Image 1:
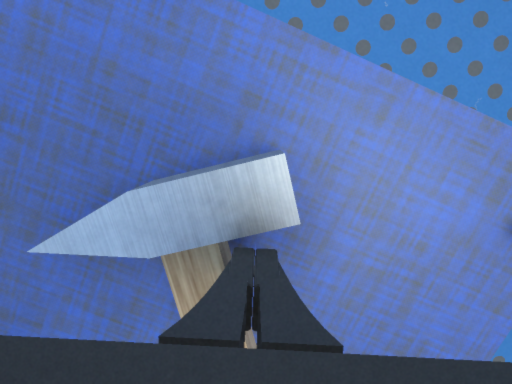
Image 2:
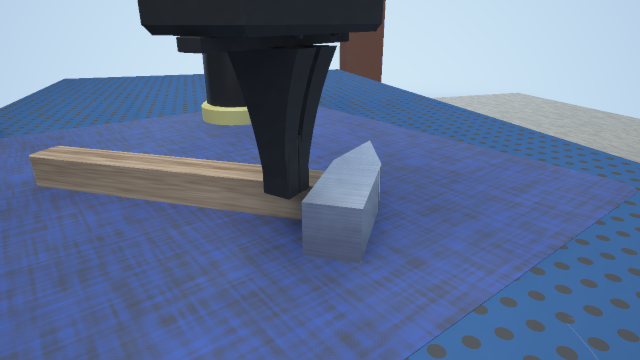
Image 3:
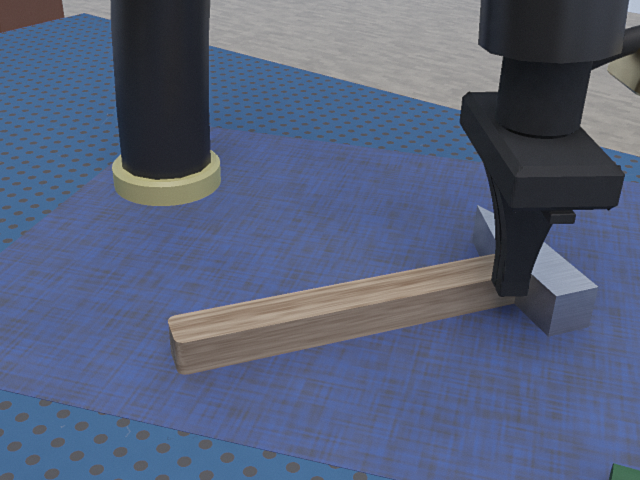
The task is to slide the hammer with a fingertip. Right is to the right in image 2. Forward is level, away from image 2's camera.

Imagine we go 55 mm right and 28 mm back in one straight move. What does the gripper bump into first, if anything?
The hammer
